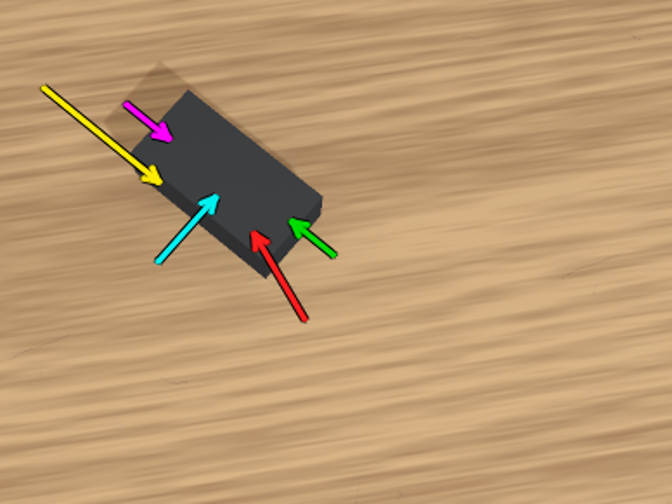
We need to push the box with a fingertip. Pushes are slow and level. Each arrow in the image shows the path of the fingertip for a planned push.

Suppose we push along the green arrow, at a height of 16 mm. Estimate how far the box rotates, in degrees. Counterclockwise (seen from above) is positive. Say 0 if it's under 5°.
0
